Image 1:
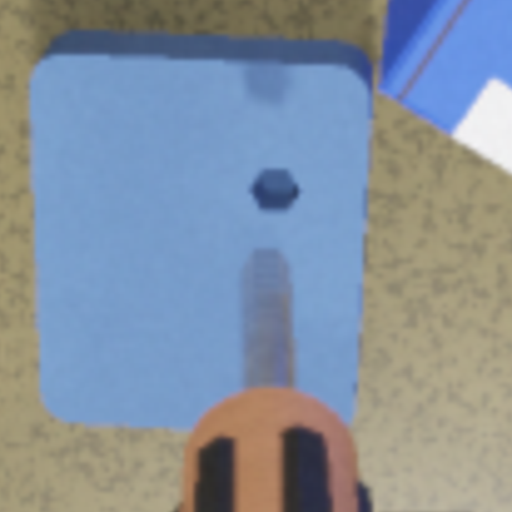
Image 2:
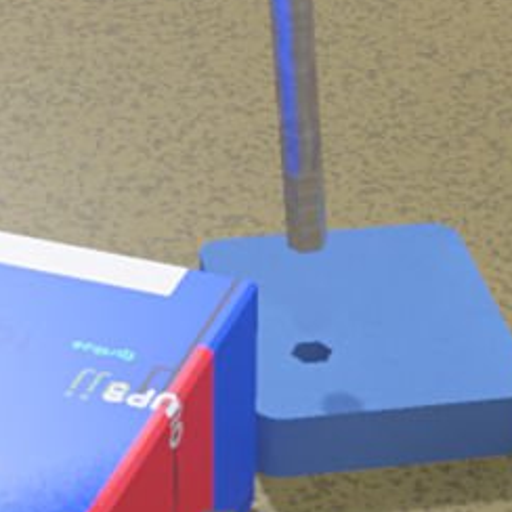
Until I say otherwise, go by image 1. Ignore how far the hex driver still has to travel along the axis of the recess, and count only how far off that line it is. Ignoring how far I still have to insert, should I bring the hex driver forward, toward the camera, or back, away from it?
I should bring it forward.
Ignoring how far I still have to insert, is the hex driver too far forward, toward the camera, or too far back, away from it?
It's too far back.
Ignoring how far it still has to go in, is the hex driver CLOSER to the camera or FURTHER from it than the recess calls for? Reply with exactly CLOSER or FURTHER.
FURTHER
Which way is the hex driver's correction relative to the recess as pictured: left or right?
Left
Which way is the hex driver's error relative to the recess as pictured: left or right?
Right
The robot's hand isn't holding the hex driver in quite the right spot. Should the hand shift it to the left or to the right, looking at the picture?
It should shift it to the left.
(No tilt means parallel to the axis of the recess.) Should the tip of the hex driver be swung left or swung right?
It should be swung right.
